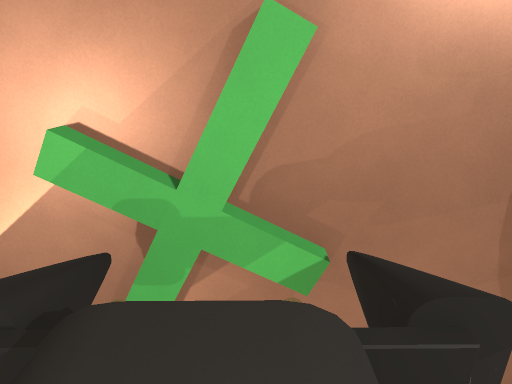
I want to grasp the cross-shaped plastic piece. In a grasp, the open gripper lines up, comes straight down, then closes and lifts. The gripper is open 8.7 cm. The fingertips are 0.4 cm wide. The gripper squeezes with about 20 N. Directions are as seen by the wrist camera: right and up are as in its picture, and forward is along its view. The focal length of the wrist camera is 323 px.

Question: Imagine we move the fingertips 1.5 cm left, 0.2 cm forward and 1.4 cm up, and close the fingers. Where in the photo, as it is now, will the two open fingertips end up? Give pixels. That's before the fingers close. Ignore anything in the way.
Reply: [74, 218] and [305, 216]

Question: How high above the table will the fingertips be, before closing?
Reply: 0.7 cm

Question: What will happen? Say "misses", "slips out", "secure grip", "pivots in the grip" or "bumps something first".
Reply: secure grip

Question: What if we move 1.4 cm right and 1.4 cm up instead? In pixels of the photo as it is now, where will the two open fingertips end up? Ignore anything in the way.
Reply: [148, 219] and [383, 218]

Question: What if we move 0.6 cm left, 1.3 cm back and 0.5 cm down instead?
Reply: [75, 281] and [339, 279]

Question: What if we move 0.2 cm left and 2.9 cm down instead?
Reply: [105, 335] and [340, 333]

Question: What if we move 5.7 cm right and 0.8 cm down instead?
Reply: [266, 280] and [501, 278]
